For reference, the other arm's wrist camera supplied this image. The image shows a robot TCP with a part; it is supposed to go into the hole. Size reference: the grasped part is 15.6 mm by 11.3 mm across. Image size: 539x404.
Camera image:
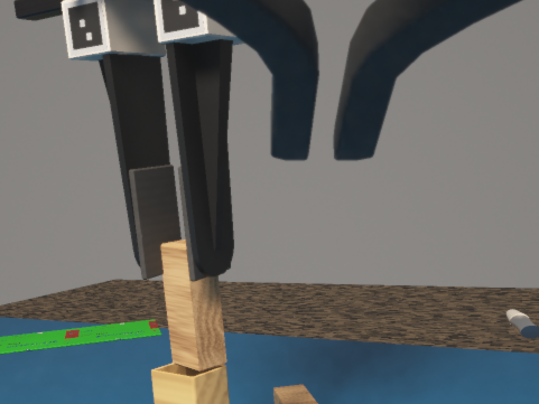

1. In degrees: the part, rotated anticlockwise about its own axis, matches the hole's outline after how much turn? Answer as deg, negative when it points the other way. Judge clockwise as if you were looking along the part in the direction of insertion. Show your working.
Across its tip, its midline runs from (188, 368) to (211, 361)
Matched to the hole, that would run from (189, 368) to (209, 360)
So it's rolled about 9° clockwise
=> 9
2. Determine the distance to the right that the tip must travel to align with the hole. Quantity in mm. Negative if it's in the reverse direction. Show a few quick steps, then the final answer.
Tip at (199, 364), hole at (188, 368)
Gap along the axis ≈ 0.6 mm
Pushed straight in, it lands at (199, 366)
Its miss has a component of 11.4 px to the right
Scale that way ≈ 2.99 px/mm
Offset = 11.4 / 2.99 = 3.8 mm
=> -3.8
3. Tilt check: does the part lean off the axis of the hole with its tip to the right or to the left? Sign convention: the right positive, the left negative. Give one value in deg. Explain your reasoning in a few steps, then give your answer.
Tip at (199, 364)
20 mm back along its center line: (193, 307)
If it were straight, that would be at (194, 306)
The difference has a component of 0.9 px to the left
At about 3.03 px/mm, that's 0.9 / 3.03 = 0.3 mm
Its rear end leans asin(0.3 / 20) = 1° that way, so its tip points to the right
=> 1
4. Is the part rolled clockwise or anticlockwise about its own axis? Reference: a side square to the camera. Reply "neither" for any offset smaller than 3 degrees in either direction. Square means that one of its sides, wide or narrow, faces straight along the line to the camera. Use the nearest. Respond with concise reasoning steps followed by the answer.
Across its tip, its midline runs from (188, 368) to (211, 361)
Square to the camera, that would run from (185, 366) to (213, 363)
So it's rolled about 34° anticlockwise
=> Anticlockwise
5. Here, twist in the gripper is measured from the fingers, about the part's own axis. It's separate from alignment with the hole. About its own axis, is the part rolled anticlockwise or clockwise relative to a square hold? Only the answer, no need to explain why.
Clockwise
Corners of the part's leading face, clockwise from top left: (176, 364), (199, 357), (223, 364), (200, 372)
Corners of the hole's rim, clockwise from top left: (154, 370), (184, 360), (222, 366), (192, 376)
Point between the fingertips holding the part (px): (187, 274)
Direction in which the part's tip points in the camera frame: [0.08, 0.97, 0.23]
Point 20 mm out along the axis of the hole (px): (183, 309)
